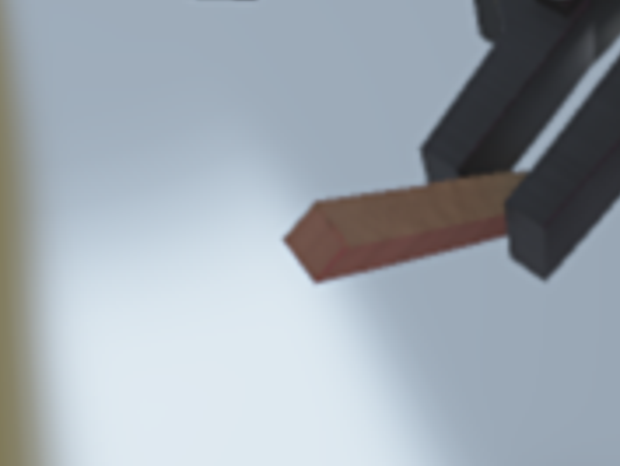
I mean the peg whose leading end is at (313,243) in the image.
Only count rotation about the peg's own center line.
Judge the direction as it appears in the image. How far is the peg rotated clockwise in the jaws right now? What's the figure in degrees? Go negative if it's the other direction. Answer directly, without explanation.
19
